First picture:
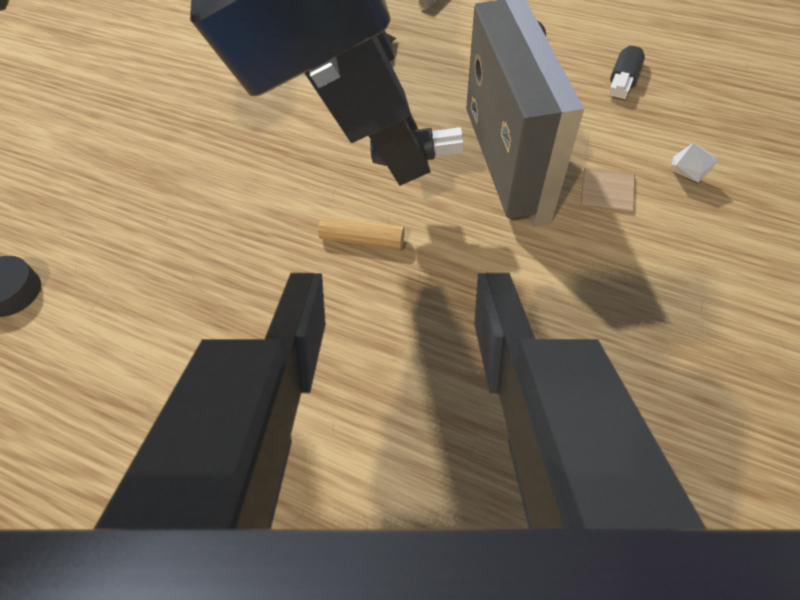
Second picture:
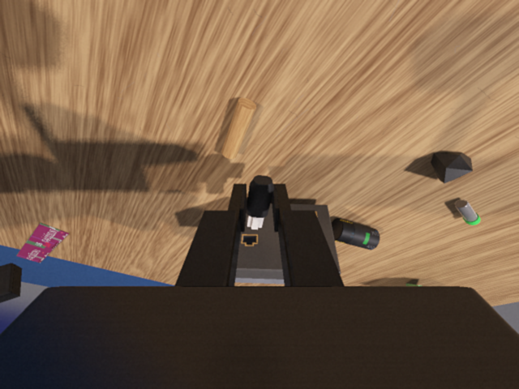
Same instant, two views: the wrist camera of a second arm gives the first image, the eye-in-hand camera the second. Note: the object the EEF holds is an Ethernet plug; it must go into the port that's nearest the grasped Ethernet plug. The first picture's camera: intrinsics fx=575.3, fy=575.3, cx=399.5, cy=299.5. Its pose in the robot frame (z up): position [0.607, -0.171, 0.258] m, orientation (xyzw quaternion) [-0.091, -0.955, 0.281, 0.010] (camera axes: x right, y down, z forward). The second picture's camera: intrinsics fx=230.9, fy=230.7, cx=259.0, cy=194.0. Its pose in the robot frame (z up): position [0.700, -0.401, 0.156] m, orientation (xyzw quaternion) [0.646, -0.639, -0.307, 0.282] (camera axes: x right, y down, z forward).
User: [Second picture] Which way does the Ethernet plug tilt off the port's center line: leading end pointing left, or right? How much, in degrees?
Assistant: 9° left

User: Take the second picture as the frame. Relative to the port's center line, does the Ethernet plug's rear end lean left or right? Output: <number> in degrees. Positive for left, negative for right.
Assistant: -9

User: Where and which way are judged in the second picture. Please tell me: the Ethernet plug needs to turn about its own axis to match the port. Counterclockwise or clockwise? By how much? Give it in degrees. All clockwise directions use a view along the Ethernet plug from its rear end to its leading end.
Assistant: 2° clockwise

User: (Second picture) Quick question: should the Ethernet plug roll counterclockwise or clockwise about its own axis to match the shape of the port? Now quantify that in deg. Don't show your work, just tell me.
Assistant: 2° clockwise

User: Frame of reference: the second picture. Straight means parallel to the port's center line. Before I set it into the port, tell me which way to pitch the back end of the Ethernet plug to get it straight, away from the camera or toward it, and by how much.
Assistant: Toward the camera by 5°

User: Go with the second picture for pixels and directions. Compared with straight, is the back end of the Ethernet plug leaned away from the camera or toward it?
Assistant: Away from the camera
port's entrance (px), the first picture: (505, 137)
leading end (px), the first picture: (462, 139)
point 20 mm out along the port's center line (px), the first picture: (467, 142)
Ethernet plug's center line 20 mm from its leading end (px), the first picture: (423, 144)
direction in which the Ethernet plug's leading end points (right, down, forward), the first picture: [0.99, -0.11, -0.09]
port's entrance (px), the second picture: (249, 239)
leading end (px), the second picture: (254, 224)
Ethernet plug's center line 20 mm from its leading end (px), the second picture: (257, 207)
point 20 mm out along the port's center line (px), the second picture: (248, 226)
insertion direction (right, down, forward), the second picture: [0.01, 0.65, 0.76]
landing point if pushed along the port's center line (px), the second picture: (254, 237)
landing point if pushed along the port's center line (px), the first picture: (502, 133)

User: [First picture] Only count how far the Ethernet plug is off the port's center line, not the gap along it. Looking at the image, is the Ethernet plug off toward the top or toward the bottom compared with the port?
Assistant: It's off toward the top of the image.

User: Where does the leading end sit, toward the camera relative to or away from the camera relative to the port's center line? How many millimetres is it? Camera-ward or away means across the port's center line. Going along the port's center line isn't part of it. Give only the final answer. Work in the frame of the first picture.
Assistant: 4 mm away
